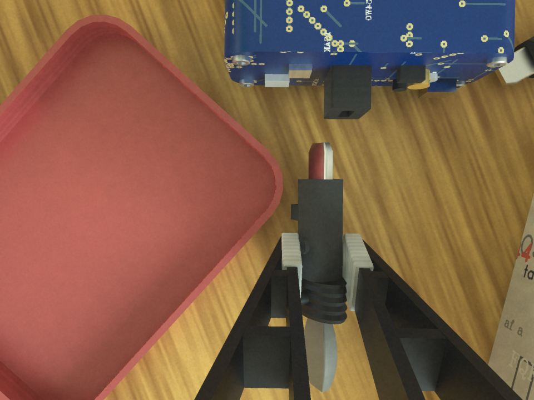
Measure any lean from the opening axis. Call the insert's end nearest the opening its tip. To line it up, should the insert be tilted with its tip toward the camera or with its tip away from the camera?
Tilt it 3° with its tip away from the camera.
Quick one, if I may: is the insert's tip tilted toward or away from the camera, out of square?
Toward
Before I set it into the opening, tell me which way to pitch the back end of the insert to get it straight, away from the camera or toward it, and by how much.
Toward the camera by 3°
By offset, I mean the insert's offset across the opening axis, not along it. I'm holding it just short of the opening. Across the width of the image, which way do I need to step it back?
To the right.
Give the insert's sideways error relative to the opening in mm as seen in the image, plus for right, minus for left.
-8.3 mm
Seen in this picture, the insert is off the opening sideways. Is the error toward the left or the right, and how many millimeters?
Toward the left, 8.3 mm
